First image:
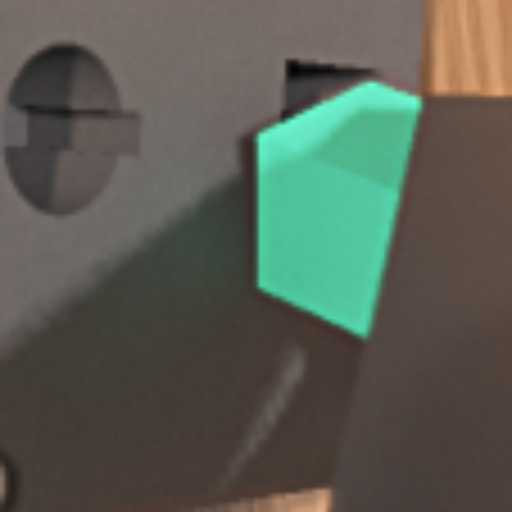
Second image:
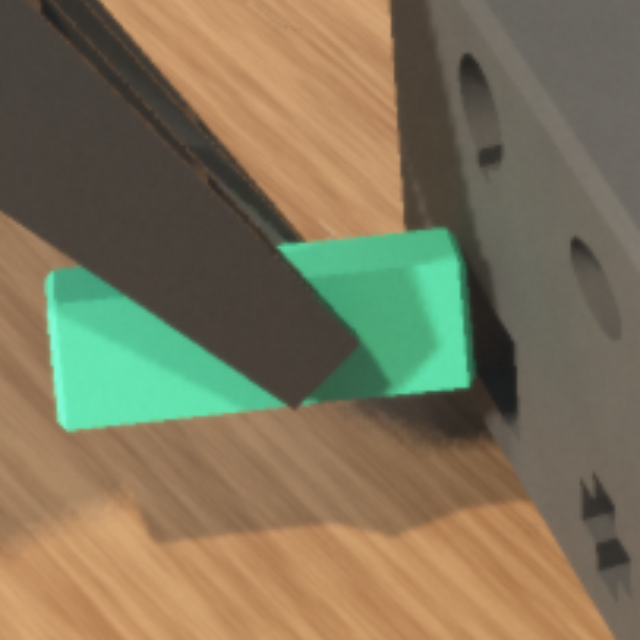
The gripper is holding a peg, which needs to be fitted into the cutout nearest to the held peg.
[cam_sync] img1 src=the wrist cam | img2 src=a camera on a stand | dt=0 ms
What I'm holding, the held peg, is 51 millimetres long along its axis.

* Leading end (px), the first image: (307, 180)
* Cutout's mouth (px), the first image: (330, 147)
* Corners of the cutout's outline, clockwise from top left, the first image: (285, 59), (383, 70), (371, 230), (273, 229)
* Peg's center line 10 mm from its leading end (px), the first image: (386, 213)
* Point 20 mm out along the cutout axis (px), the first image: (500, 160)
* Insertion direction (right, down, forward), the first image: [-0.77, -0.10, 0.64]
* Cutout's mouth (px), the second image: (494, 356)
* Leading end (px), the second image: (464, 305)
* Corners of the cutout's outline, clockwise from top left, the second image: (468, 267), (515, 343), (520, 446), (474, 369)
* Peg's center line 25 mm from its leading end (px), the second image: (264, 327)
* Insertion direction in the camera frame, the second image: [0.93, -0.23, 0.28]
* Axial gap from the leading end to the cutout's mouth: 2.4 mm
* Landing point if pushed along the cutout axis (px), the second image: (482, 300)
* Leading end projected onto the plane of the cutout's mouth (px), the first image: (288, 178)
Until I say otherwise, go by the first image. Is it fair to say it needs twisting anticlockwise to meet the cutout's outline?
No
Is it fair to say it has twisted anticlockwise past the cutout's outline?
Yes
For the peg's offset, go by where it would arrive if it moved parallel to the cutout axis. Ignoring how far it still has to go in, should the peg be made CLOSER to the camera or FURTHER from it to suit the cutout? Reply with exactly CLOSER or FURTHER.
FURTHER
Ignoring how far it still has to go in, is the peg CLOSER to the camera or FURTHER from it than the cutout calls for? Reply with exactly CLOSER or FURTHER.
CLOSER
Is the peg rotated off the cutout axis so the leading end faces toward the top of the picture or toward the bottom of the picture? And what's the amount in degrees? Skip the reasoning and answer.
13.7° up
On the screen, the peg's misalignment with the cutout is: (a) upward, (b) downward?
(b) downward
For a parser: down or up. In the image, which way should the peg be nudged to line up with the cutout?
up
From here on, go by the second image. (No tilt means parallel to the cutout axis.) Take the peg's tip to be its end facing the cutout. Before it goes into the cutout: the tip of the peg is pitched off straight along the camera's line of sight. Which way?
Toward the lens
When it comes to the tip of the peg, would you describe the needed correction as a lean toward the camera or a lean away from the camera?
Away
